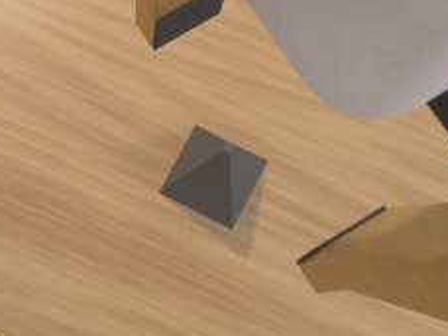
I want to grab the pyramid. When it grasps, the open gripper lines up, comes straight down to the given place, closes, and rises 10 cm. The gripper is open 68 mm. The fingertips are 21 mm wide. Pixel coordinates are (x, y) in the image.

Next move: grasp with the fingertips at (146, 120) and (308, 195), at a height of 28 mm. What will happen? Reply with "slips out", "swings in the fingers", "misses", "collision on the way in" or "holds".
holds
